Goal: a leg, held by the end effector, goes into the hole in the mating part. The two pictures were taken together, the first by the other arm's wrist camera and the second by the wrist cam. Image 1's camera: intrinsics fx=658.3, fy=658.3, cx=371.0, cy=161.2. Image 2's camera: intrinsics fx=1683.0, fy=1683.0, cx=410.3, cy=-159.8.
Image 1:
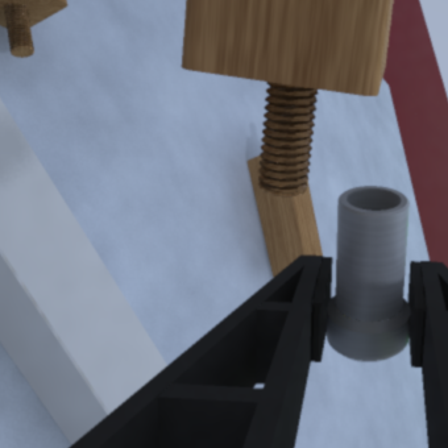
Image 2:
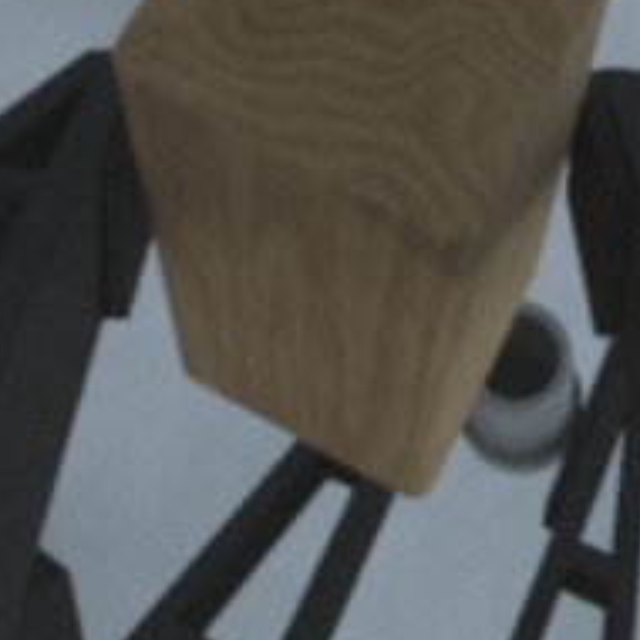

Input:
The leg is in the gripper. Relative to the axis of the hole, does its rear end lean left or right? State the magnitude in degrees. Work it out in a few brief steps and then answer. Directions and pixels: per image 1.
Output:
Leading end at (282, 188)
20 mm back along its center line: (294, 63)
If it were straight, that would be at (281, 63)
The difference has a component of 13.2 px right
At about 6.8 px/mm, that's 13.2 / 6.8 = 1.9 mm
Its rear end leans asin(1.9 / 20) = 5° that way, so its leading end points left
So: Right, 5°
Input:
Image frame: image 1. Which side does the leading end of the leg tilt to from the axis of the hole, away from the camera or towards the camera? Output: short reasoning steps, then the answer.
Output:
Leading end at (282, 188)
20 mm back along its center line: (294, 63)
If it were straight, that would be at (281, 63)
The difference has a component of 1.1 px away from the camera
At about 1.52 px/mm, that's 1.1 / 1.52 = 0.7 mm
Its rear end leans asin(0.7 / 20) = 2° that way, so its leading end points towards the camera
So: Towards
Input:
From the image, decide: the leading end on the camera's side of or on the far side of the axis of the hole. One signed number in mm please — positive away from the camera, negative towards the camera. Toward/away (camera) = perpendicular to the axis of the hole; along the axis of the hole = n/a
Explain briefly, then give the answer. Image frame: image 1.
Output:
Image 1: leading end at (282, 188), hole at (373, 198)
Image 2: leading end at (361, 358), hole at (516, 355)
Let g be the gap along the axis, d the offset away from image 1's camera, and s the offset to the right in image 1
s ≈ -15.0 mm
In image 1 it looks 1.1 mm out along the axis: 0.91 g + 0.4 d + 0.03 s = 1.1
In image 2 it looks 0.5 mm out along the axis: 0.23 g + 0.9 d - 0.36 s = 0.5
Solving: g = 4.6 mm, d = -6.6 mm
So: -6.6
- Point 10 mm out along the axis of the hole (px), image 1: (376, 143)
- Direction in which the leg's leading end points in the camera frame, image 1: [-0.13, 0.94, 0.31]
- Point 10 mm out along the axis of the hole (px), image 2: (515, 333)
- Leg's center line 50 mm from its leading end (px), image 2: (367, 211)
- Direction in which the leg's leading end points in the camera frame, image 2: [-0.04, 0.50, 0.86]
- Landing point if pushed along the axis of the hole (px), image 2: (365, 368)
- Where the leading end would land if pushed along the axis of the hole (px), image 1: (282, 214)
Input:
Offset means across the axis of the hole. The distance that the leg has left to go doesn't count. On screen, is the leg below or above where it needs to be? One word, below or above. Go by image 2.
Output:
below
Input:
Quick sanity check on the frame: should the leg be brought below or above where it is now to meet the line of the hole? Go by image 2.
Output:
Above
